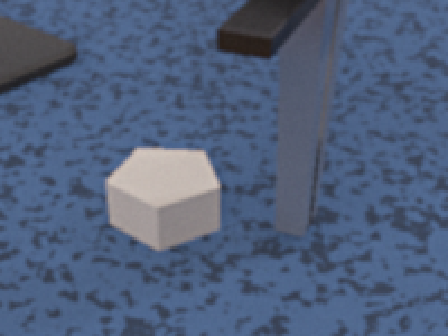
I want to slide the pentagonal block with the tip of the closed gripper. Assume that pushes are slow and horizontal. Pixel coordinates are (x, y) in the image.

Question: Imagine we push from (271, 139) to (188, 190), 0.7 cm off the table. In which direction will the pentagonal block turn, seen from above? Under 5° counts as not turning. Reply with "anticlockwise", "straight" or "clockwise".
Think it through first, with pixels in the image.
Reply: In the image, it goes mostly left.
The center of mass is at (165, 195). Projected to the push's height, it's at (166, 200).
The push's line passes through the center of mass.
Pushing left, through the center of mass, slides it with almost no turn.
Answer: straight
